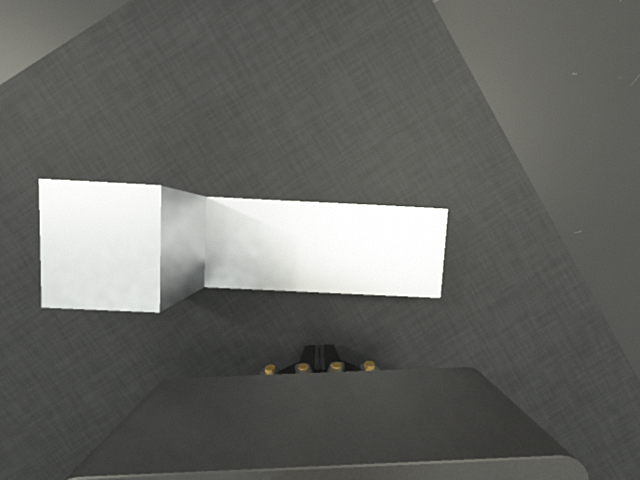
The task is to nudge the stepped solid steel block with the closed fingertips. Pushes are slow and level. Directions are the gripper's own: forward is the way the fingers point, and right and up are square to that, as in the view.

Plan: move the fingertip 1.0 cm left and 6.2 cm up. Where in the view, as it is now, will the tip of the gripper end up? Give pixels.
(298, 250)

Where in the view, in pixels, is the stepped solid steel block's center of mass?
(238, 244)

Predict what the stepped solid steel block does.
It slides, and turns counterclockwise by about 20° (seen from above).

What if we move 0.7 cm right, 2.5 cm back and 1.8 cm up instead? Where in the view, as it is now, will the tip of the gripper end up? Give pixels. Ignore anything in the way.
(335, 350)
